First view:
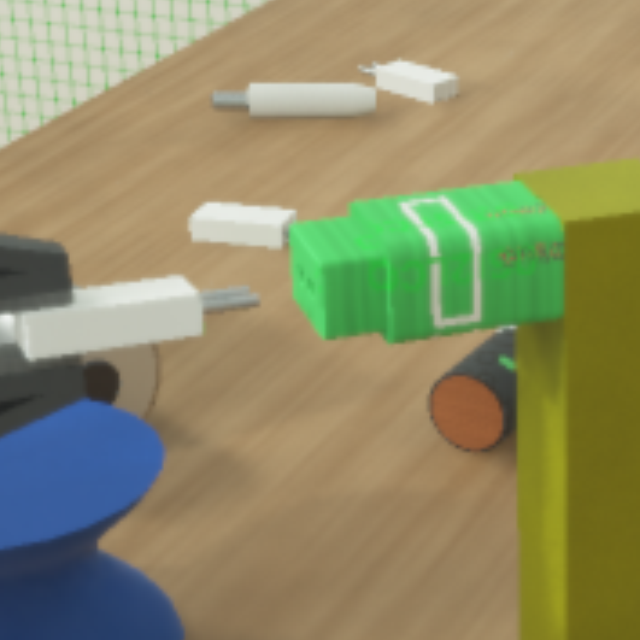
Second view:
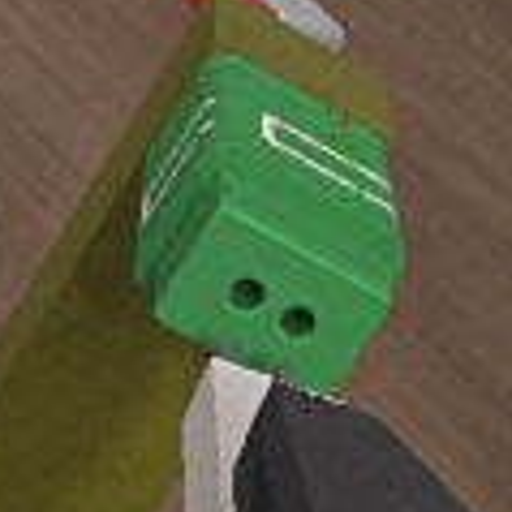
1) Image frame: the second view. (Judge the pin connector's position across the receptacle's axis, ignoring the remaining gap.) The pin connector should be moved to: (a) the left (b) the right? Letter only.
b
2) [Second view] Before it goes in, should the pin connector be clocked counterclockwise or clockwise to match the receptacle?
clockwise
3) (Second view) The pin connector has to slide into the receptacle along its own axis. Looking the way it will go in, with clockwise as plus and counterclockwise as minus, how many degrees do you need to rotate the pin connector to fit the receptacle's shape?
+8.3°
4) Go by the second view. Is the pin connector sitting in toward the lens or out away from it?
out
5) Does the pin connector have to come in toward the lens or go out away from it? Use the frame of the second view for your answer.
in
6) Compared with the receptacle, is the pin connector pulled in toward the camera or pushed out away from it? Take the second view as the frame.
Pushed out
